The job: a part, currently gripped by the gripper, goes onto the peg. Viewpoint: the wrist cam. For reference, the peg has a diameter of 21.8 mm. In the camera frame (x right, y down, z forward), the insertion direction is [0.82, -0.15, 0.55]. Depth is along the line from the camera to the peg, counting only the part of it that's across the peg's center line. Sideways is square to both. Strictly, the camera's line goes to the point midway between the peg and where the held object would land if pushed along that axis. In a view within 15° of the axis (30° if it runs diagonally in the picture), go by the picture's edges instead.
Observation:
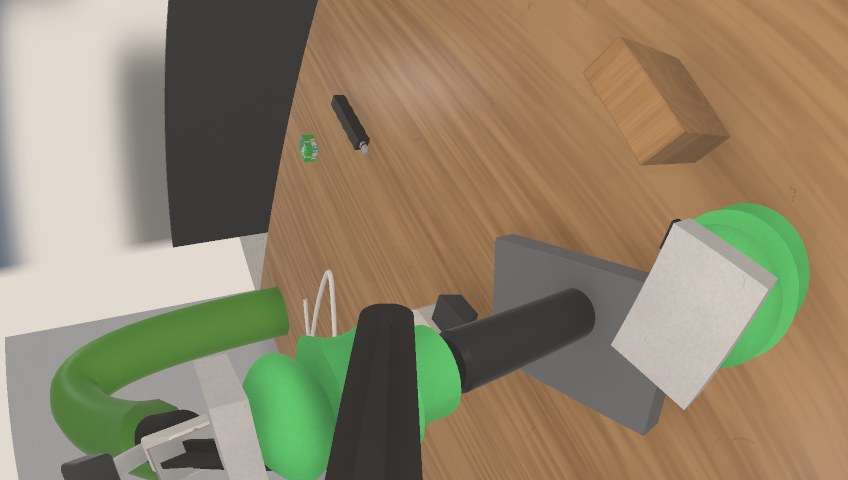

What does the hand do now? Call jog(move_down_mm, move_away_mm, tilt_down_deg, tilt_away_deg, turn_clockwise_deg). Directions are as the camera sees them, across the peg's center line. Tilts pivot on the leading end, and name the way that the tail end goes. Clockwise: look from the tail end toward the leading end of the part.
jog(0.0, -0.1, 0, 0, 0)
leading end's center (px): (431, 370)
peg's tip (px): (449, 364)
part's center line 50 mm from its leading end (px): (281, 419)
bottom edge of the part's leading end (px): (448, 414)
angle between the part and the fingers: 57.5 degrees
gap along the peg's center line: 6.8 mm
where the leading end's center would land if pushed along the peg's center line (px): (448, 364)
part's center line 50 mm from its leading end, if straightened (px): (281, 419)
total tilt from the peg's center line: 0.0 degrees
